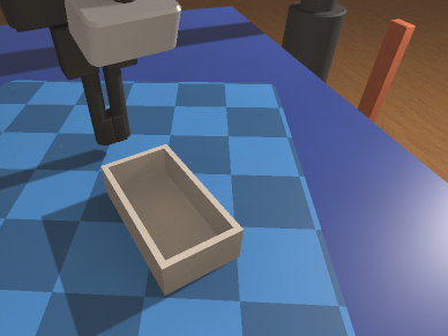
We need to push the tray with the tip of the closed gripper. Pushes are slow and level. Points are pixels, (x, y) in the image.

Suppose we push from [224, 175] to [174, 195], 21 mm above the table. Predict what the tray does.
It slides along with almost no turn.
